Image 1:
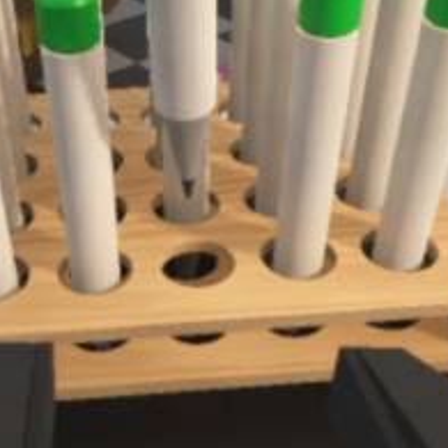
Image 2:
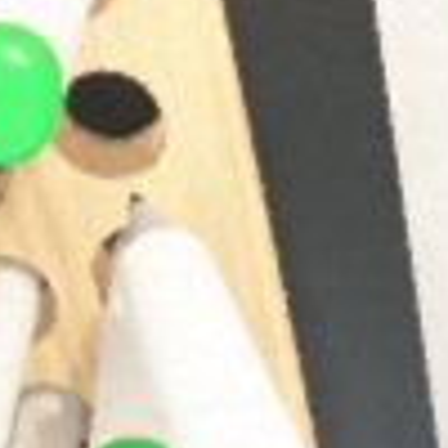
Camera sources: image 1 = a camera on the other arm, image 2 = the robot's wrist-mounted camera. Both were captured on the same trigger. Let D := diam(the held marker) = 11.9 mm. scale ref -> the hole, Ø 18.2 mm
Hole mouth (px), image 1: (196, 261)
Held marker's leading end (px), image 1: (188, 196)
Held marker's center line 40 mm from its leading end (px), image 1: (182, 35)
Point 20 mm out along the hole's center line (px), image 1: (197, 193)
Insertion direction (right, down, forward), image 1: [0.04, 0.75, 0.66]
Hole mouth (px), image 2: (106, 131)
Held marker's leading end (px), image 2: (133, 195)
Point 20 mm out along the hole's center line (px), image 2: (97, 177)
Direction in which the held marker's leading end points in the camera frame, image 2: [-0.21, -0.55, 0.81]
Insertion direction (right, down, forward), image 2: [-0.03, -0.55, 0.83]
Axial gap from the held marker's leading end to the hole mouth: 22.7 mm
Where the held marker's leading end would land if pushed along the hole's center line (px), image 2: (139, 141)
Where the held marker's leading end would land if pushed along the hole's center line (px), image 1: (188, 274)
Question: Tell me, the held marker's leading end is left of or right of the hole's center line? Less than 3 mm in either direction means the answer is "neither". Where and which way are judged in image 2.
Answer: Right
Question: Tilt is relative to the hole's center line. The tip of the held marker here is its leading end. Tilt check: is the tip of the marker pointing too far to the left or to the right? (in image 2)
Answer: left
